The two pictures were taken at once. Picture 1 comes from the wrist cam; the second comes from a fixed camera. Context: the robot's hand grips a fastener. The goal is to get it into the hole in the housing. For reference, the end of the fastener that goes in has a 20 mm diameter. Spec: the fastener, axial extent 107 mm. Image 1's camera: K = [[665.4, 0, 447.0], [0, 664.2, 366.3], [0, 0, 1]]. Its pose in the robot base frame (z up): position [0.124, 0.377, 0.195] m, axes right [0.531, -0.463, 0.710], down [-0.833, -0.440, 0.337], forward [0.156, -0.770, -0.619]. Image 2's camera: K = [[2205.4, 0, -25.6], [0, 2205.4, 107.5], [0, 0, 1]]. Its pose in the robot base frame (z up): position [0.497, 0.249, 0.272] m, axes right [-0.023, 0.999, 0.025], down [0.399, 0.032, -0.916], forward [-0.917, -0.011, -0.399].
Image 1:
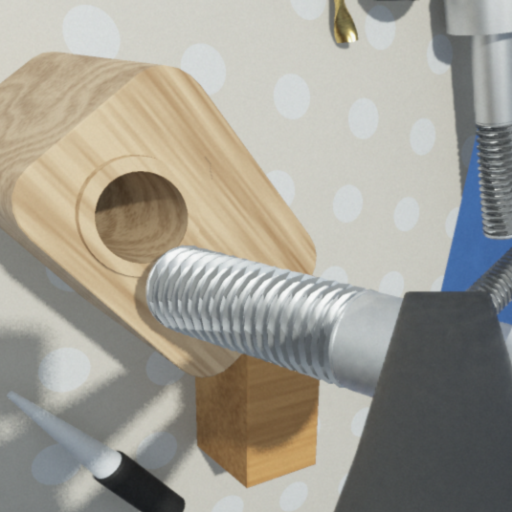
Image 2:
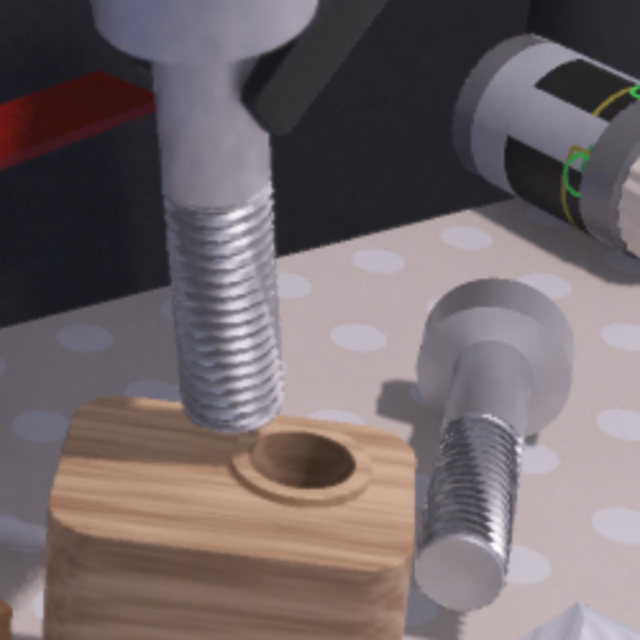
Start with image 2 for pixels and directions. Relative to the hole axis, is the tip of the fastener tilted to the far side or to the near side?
far side
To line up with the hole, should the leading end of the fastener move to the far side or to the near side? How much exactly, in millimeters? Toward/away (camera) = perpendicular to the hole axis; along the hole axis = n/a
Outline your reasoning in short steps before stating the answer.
Image 2: tip at [232, 402], hole at [301, 459]
Image 1: tip at [182, 287], hole at [143, 218]
Let g be the gap along the axis, d the offset away from image 2's camera, and s the offset to the right in image 2
s ≈ -14.0 mm
In image 2 it looks 9.2 mm out along the axis: 0.85 g + 0.53 d + 0.01 s = 9.2
In image 1 it looks 10.7 mm across the axis (down is positive): 0.94 d - 0.35 s = 10.7
Solving: g = 7.1 mm, d = 6.2 mm
=> near side, 6.2 mm
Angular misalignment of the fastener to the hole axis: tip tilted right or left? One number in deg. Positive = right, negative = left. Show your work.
Tip at [232, 402]
50 mm back along its center line: [217, 191]
If it were straight, that would be at [251, 166]
The difference has a component of 31.1 px left
At about 5.56 px/mm, that's 31.1 / 5.56 = 5.6 mm
Its rear end leans asin(5.6 / 50) = 6° that way, so its tip points right
=> +6
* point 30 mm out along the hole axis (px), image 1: [210, 249]
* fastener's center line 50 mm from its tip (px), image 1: [353, 337]
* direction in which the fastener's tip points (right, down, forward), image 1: [-0.85, -0.25, 0.47]
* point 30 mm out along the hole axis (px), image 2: [315, 320]
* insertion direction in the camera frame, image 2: [-0.02, 0.92, 0.40]
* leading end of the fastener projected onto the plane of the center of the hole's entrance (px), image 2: [229, 434]
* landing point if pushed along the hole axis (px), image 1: [167, 279]
